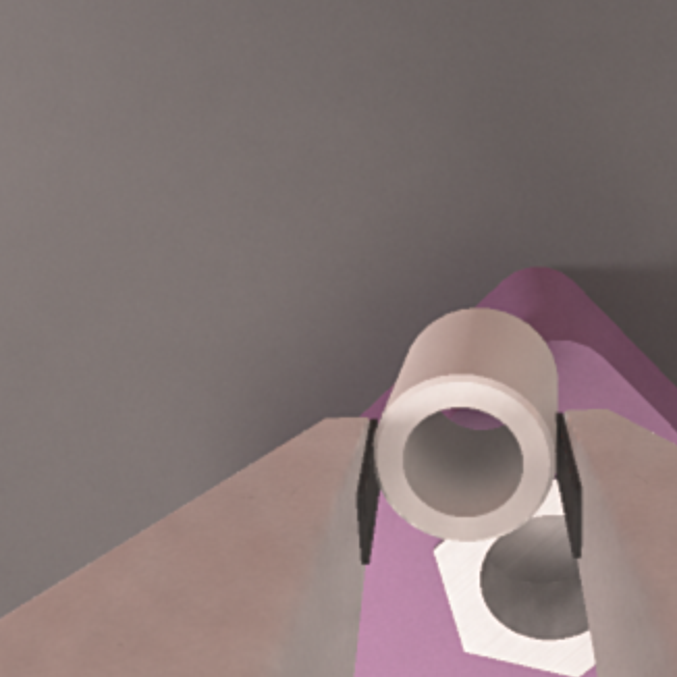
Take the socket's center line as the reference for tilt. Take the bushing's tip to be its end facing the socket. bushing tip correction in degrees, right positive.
-6
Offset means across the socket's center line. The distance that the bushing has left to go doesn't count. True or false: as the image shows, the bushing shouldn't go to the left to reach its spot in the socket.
True
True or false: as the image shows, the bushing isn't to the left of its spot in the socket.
False
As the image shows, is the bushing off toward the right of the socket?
No
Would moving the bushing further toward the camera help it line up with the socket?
No
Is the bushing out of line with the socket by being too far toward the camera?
Yes
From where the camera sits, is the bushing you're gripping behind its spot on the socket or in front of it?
In front
